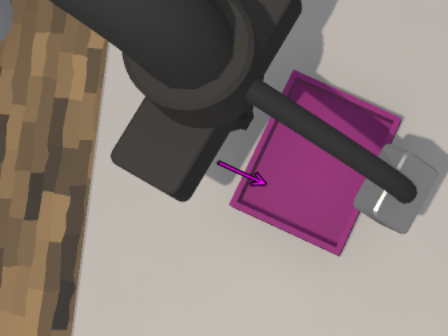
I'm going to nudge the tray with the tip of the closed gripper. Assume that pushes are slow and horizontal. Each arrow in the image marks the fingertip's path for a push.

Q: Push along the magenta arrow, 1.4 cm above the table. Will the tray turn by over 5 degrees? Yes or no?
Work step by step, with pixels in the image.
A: The push goes from (219, 162) to (264, 183).
In the image, it goes mostly right.
The center of mass is at (316, 163).
The push's line passes below the center of mass.
Pushing right, below the center of mass, turns it counterclockwise.
Answer: Yes
